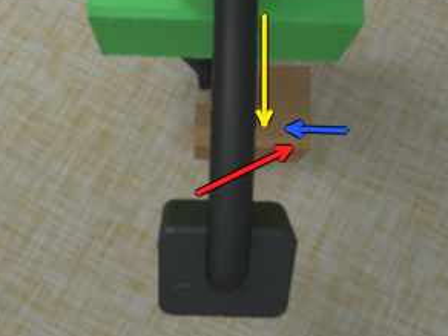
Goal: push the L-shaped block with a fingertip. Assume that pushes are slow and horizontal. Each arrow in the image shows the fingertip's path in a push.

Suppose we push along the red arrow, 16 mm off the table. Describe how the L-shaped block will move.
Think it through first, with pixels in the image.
The push goes from (197, 193) to (289, 148).
In the image, it goes mostly right.
The center of mass is at (259, 123).
The push's line passes below the center of mass.
Pushing right, below the center of mass, turns it counterclockwise.
Answer: It slides, and turns counterclockwise by about 10° (seen from above).
